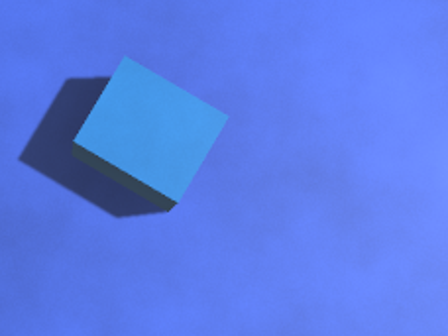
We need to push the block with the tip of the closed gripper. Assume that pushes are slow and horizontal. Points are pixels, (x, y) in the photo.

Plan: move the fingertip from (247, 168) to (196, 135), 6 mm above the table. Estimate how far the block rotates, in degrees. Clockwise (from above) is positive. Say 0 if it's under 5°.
-9

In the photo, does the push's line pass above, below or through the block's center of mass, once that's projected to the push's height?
Above it

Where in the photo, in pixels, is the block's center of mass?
(147, 136)
